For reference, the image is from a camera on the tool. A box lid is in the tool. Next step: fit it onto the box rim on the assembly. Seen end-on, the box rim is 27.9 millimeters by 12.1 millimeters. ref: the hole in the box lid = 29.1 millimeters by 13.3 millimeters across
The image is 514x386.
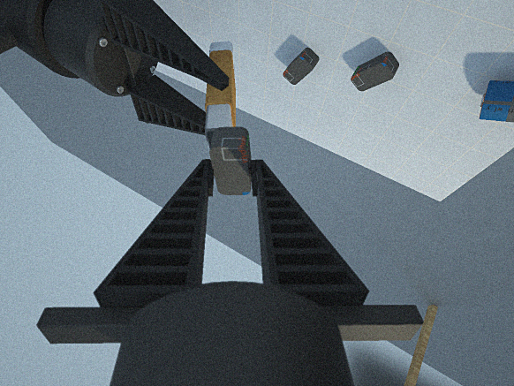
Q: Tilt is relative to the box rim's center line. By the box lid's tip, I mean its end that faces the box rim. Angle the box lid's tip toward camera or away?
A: toward
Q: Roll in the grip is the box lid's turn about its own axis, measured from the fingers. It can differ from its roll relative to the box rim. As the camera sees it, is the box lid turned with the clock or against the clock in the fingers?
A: against
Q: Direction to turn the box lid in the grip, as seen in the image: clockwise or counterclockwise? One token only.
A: clockwise
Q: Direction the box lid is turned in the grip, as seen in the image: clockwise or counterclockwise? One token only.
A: counterclockwise
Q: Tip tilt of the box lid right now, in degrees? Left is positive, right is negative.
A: -6.1°
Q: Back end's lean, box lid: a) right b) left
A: b
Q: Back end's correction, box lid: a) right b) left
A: a
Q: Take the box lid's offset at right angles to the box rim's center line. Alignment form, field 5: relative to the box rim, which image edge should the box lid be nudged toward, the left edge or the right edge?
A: Left edge
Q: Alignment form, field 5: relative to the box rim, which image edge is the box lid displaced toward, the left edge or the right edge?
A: Right edge
